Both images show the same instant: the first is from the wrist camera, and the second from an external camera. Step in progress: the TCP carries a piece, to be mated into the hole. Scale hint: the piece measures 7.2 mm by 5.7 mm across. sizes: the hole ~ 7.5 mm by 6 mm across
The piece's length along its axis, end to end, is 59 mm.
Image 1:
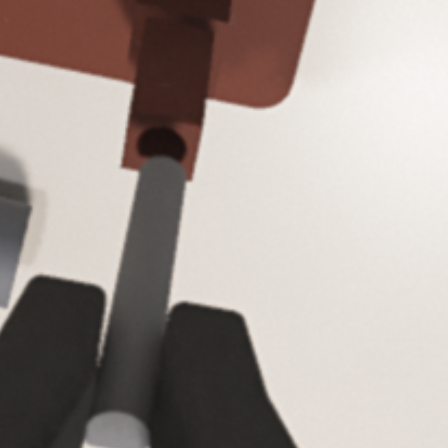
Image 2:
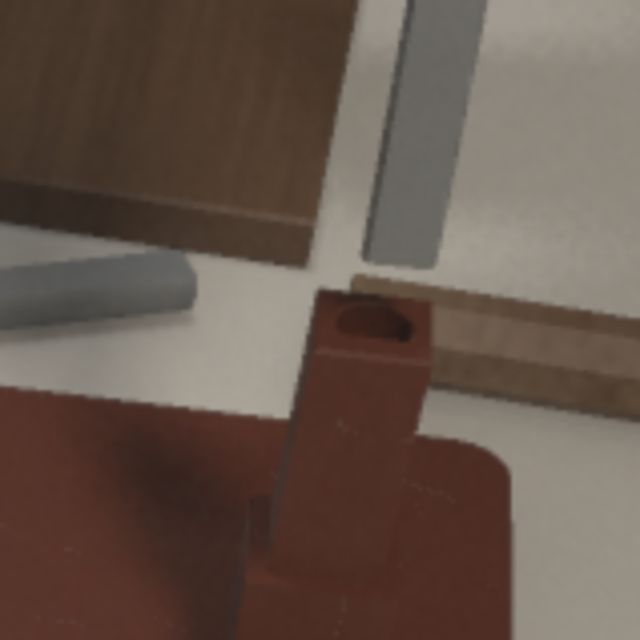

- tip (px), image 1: (162, 178)
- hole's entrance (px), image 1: (161, 147)
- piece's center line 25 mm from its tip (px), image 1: (146, 271)
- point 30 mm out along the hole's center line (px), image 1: (140, 282)
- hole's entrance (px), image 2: (374, 324)
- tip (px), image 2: (398, 258)
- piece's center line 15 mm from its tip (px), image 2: (428, 102)
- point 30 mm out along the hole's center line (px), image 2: (439, 34)
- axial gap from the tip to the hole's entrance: 7.2 mm
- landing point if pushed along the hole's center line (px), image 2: (383, 324)
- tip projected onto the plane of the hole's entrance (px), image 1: (166, 148)

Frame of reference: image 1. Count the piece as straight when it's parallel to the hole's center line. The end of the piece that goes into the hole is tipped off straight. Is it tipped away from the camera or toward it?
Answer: away

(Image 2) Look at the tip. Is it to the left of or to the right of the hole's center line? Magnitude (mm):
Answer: 0.8 mm right
